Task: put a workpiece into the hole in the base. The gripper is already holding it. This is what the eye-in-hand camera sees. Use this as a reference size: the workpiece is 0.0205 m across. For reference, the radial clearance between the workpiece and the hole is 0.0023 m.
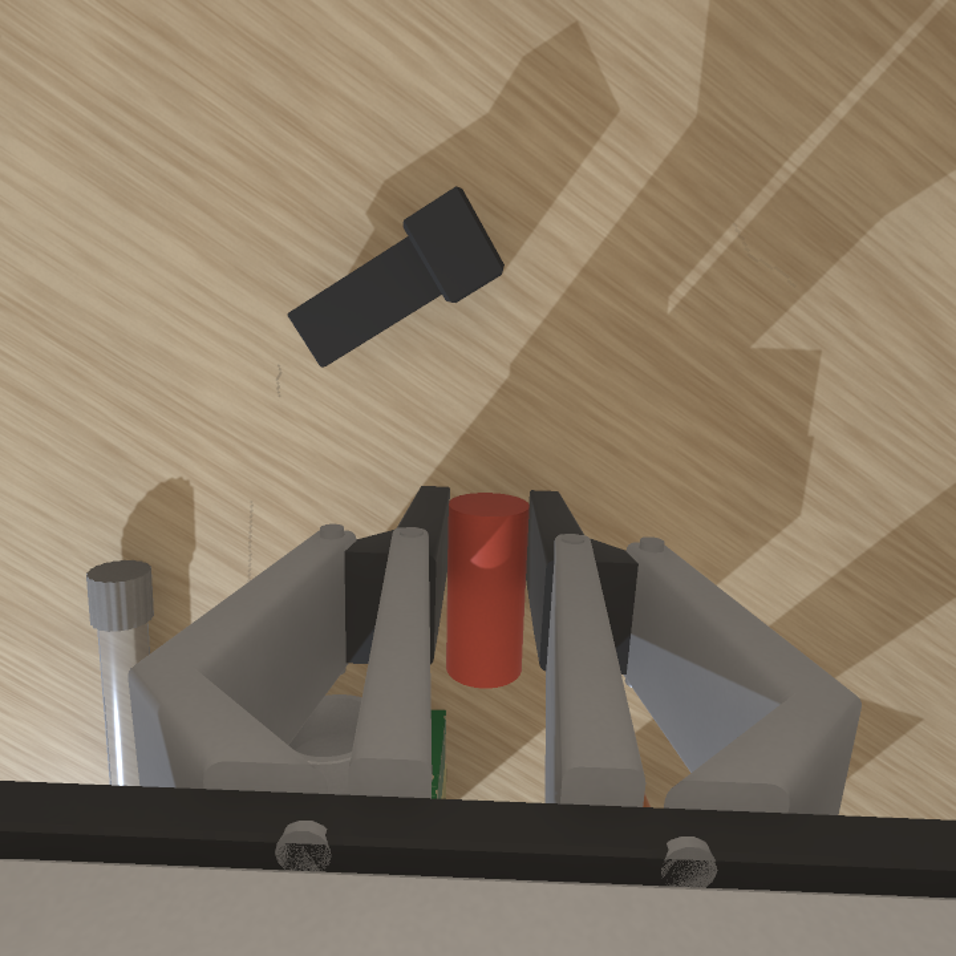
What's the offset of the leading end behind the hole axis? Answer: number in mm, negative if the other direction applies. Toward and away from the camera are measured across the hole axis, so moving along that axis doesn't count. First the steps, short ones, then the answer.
Leading end at [483, 666], hole at [331, 725]
Gap along the axis ≈ 14.5 mm
Pushed straight in, it lands at [481, 713]
Its miss has a component of 7.5 px away from the viewer
Scale that way ≈ 2.26 px/mm
Offset = 7.5 / 2.26 = 3.3 mm
Answer: +3.3
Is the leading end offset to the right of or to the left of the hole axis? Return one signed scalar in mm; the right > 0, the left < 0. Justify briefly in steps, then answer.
Leading end at [483, 666], hole at [331, 725]
Gap along the axis ≈ 14.5 mm
Pushed straight in, it lands at [481, 713]
Its miss has a component of 150.2 px to the right
Scale that way ≈ 3.71 px/mm
Offset = 150.2 / 3.71 = 40.5 mm
Answer: +40.5
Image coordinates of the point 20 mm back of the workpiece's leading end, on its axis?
[485, 599]
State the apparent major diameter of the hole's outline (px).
97
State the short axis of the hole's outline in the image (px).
57
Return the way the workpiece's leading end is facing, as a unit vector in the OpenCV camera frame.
[-0.03, 0.97, 0.26]
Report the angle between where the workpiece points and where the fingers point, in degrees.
90
